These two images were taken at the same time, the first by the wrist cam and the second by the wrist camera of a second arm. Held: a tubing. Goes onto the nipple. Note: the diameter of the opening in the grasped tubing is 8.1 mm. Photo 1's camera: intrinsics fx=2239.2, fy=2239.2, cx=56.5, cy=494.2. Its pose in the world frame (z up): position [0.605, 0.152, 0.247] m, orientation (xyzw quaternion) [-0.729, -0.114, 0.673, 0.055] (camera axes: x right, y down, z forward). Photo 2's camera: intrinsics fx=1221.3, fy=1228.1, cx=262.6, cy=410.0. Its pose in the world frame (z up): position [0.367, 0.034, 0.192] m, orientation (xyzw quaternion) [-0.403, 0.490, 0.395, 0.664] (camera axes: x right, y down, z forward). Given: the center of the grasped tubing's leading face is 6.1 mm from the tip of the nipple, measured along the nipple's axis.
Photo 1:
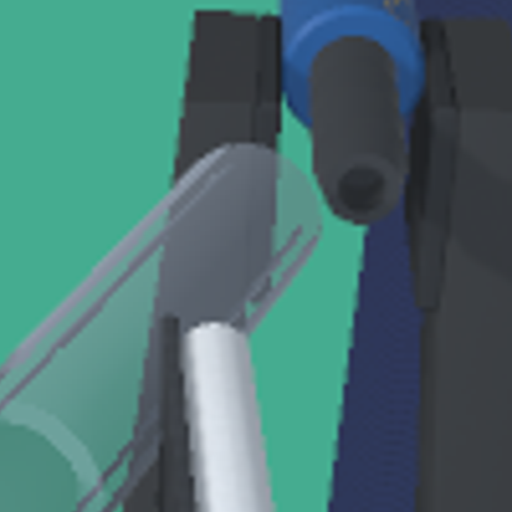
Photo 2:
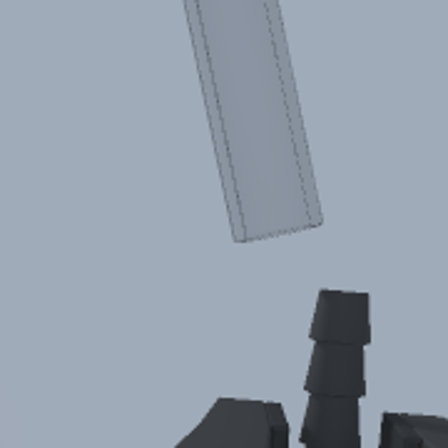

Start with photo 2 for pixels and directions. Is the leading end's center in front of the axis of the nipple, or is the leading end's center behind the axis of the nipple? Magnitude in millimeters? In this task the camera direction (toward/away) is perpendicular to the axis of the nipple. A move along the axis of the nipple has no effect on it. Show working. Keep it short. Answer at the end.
Photo 2: leading end at (278, 234), nipple at (344, 291)
Photo 1: leading end at (251, 213), nipple at (362, 189)
Let g be the gap along the axis, d the offset away from photo 2's camera, and s the offset to the right in photo 2
s ≈ -8.5 mm
In photo 2 it looks 6.1 mm out along the axis: 1.0 g = 6.1
In photo 1 it looks 0.9 mm out along the axis: 0.38 g - 0.9 d + 0.21 s = 0.9
Solving: g = 6.1 mm, d = -0.4 mm
Answer: 0.4 mm in front

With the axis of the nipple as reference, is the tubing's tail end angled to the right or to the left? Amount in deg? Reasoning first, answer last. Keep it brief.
Leading end at (278, 234)
20 mm back along its center line: (244, 67)
If it were straight, that would be at (294, 64)
The difference has a component of 49.2 px to the left
At about 8.38 px/mm, that's 49.2 / 8.38 = 5.9 mm
Its tail end leans asin(5.9 / 20) = 17° that way, so its leading end points to the right
Answer: 17° left

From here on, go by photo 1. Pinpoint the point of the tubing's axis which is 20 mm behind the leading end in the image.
(163, 315)

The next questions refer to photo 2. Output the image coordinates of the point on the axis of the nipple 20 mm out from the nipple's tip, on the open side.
(360, 123)

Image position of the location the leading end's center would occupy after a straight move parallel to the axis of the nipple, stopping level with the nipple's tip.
(274, 284)

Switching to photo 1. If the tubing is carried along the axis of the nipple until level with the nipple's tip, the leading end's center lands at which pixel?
(252, 182)

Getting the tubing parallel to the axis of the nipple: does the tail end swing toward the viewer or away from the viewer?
away

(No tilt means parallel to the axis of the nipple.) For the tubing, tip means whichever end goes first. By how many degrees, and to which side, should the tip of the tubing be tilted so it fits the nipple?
17° to the left

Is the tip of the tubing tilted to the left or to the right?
The tip is tilted to the right.
